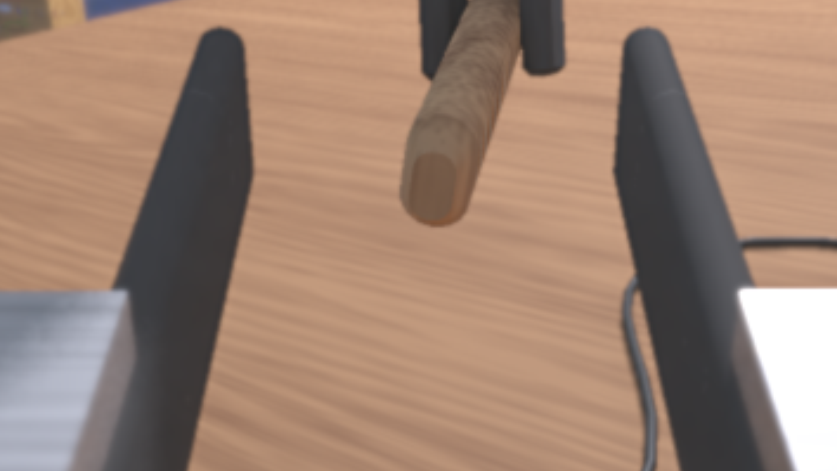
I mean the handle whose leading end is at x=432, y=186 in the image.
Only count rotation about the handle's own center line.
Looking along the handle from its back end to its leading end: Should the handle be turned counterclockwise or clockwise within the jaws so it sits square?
clockwise
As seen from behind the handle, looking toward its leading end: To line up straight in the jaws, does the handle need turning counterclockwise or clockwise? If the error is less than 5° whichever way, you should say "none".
clockwise
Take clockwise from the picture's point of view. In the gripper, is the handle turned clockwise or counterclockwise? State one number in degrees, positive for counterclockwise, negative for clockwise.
-15
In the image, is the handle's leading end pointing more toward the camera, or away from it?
toward
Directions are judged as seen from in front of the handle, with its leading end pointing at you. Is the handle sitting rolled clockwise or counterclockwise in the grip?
clockwise
